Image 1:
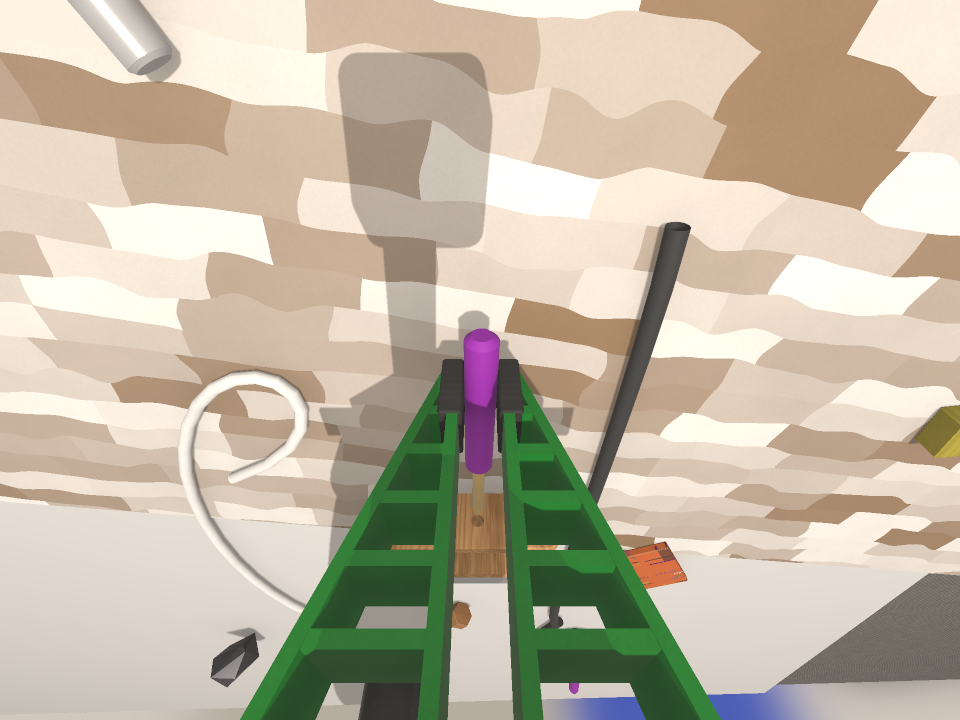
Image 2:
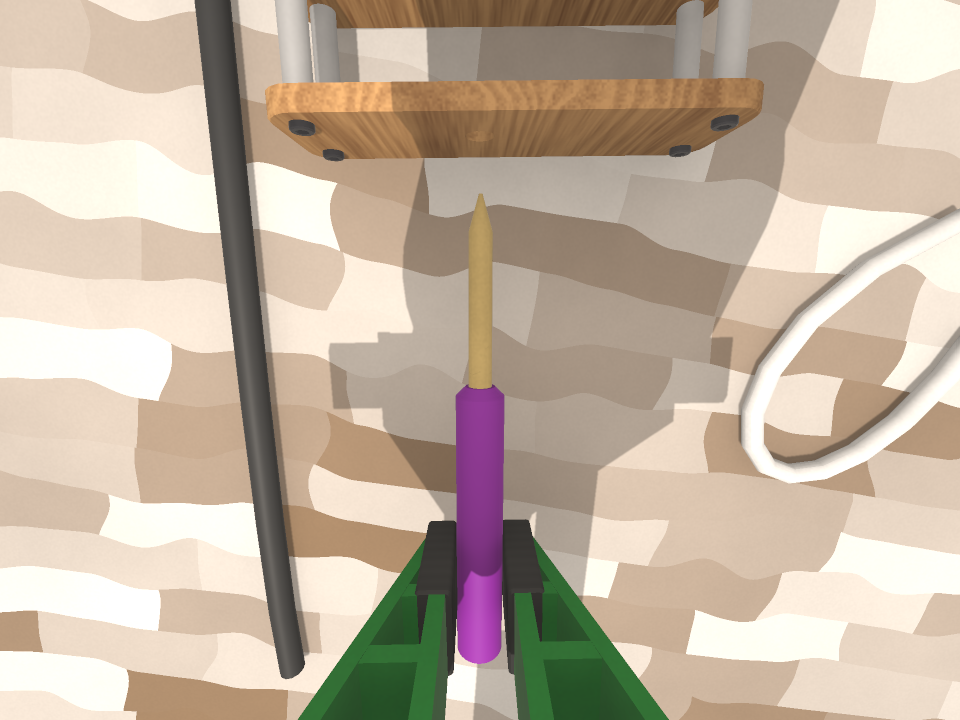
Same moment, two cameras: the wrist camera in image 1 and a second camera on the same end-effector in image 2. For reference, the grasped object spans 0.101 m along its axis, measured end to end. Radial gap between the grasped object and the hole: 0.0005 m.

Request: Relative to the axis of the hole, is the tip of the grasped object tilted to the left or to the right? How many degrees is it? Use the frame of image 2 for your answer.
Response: 1 degree right
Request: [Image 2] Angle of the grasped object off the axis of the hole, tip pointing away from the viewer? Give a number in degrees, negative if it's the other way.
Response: 2
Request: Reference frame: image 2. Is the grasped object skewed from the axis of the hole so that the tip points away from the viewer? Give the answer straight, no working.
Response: Yes
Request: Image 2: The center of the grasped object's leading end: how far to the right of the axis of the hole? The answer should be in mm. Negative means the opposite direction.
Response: 0
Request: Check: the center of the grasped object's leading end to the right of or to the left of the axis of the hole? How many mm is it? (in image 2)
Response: 0 mm
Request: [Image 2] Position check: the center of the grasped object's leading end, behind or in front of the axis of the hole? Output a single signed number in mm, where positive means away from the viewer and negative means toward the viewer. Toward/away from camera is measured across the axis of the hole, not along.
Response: -3
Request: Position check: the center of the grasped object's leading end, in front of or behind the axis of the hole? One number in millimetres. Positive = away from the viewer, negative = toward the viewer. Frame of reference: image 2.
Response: -3
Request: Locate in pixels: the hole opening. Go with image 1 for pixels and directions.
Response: (477, 520)
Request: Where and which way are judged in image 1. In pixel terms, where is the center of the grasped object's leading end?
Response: (477, 514)
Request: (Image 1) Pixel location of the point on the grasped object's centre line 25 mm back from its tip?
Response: (478, 483)
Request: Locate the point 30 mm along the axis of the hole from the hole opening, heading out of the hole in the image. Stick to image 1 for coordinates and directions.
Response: (477, 484)
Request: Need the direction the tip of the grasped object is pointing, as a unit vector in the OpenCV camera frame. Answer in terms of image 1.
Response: [-0.02, 0.75, 0.66]
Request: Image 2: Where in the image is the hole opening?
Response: (480, 136)
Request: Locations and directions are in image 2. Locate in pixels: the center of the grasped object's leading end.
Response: (480, 193)
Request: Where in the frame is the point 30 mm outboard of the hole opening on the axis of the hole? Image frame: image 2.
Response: (482, 292)
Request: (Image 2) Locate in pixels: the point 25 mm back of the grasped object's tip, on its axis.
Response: (480, 323)
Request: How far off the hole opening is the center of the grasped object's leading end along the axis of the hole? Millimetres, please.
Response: 11 mm
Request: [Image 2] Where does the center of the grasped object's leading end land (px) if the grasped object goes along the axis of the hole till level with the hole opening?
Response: (479, 130)
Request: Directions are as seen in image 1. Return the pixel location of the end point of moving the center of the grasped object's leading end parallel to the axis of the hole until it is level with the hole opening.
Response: (477, 527)
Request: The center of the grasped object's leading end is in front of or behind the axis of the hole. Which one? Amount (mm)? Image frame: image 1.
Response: 3 mm in front
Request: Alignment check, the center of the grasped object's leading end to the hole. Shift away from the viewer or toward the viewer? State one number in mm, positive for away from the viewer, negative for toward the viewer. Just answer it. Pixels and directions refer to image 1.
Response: 3
